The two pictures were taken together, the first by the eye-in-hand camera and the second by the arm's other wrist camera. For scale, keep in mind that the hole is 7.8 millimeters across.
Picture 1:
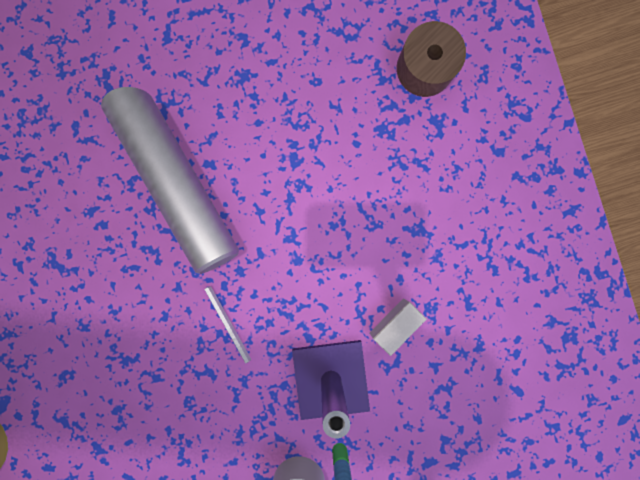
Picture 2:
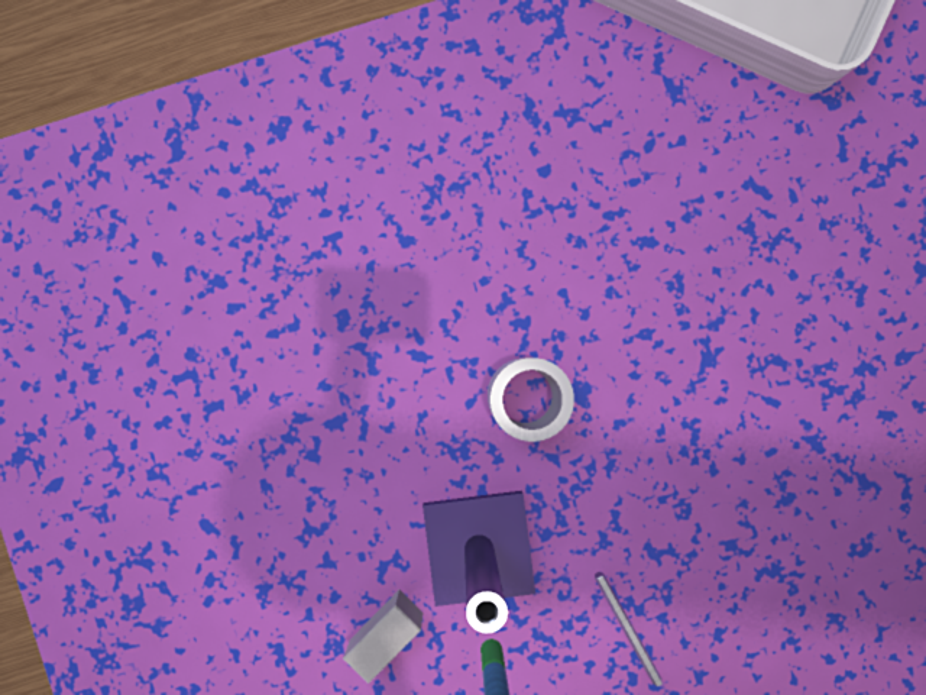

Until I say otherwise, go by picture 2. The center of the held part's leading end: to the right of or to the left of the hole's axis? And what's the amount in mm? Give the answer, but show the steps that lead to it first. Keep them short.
Leading end at (491, 647), hole at (486, 612)
Gap along the axis ≈ 16.0 mm
Pushed straight in, it lands at (486, 612)
Its miss has a component of 0.0 px to the left
Scale that way ≈ 2.74 px/mm
Offset = 0.0 / 2.74 = 0.0 mm
So: 0.0 mm
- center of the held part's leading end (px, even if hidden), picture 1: (339, 448)
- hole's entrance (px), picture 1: (336, 424)
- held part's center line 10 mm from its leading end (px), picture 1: (341, 467)
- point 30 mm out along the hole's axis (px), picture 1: (342, 476)
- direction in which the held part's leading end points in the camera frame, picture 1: [0.00, 0.00, 1.00]
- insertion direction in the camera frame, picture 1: [0.00, 0.00, 1.00]
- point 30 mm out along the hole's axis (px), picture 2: (496, 686)
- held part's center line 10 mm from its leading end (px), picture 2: (494, 674)
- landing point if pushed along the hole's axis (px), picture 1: (336, 424)
